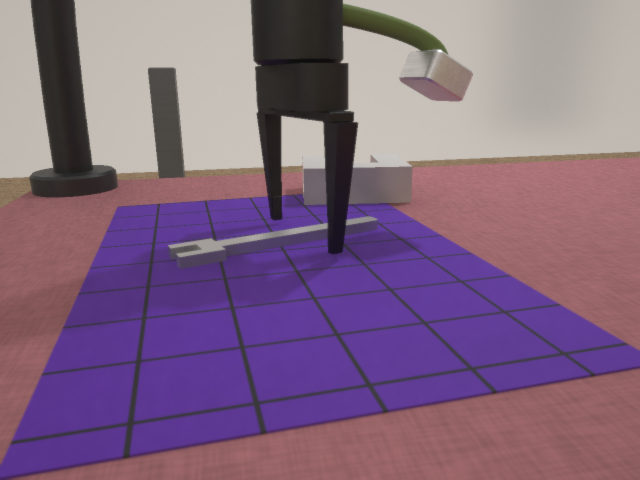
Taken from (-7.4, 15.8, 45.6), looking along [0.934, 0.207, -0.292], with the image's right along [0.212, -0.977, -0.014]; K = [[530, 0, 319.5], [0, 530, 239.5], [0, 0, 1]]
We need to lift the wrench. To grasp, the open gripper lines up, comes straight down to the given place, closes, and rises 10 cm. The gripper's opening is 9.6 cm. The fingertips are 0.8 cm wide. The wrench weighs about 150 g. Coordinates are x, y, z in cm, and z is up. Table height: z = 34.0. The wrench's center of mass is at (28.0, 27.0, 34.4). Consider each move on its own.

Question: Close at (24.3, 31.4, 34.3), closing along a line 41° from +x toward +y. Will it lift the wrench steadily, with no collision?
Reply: Yes.

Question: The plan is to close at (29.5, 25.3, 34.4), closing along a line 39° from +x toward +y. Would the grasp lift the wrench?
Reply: Yes.
